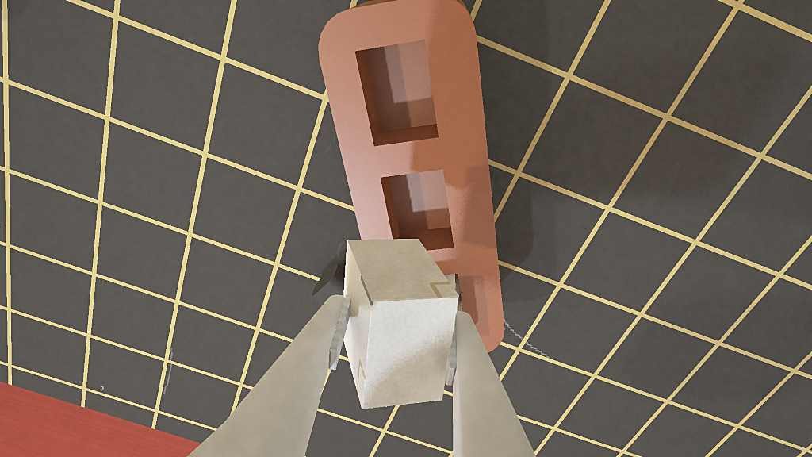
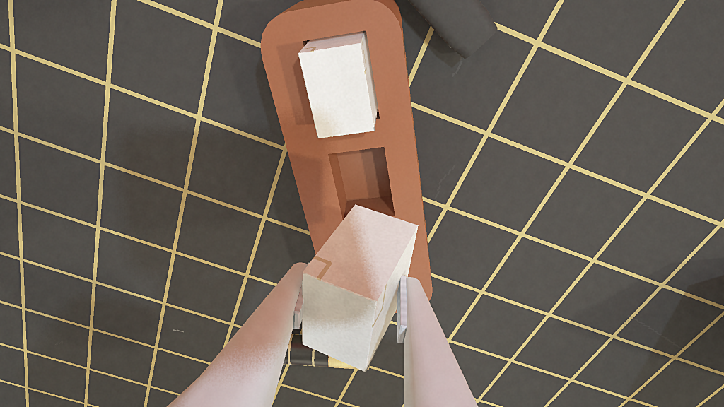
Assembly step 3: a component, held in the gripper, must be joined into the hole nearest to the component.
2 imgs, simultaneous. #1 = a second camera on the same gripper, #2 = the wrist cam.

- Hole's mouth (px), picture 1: (418, 213)
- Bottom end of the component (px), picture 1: (378, 285)
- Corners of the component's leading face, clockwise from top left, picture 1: (347, 239), (418, 238), (407, 327), (341, 331)
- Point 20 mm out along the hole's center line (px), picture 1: (414, 248)
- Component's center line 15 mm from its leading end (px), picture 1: (395, 322)
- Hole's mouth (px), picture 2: (362, 185)
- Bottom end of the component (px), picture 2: (381, 250)
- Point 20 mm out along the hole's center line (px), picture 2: (357, 219)
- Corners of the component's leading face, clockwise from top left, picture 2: (355, 204), (418, 224), (404, 293), (349, 272)
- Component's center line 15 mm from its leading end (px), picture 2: (356, 291)
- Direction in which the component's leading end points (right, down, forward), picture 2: [0.40, -0.52, 0.75]
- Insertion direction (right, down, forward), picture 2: [0.07, -0.51, 0.86]
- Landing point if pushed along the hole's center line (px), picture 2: (384, 183)
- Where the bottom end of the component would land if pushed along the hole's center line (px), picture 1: (394, 216)
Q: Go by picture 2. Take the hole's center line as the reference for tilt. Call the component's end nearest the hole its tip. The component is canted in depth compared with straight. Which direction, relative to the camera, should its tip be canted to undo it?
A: Away from the camera
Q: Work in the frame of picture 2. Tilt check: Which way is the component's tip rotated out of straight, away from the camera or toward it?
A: The tip is rotated 6° toward the camera.
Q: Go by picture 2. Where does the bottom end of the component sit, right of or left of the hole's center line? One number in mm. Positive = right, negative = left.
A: 6.8
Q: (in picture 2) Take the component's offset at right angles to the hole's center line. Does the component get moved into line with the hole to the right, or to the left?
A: left
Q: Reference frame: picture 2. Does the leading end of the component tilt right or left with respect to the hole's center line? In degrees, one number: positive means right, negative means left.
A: 19
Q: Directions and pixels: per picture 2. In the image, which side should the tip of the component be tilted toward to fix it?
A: Left
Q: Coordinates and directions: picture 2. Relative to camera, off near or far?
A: Near
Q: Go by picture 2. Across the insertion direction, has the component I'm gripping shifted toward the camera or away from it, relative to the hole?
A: It has shifted toward the camera.
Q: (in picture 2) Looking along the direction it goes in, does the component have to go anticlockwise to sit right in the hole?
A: Yes
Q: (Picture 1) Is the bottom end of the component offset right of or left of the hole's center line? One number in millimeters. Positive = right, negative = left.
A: -6.7
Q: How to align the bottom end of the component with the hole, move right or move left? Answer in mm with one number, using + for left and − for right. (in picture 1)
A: -6.7
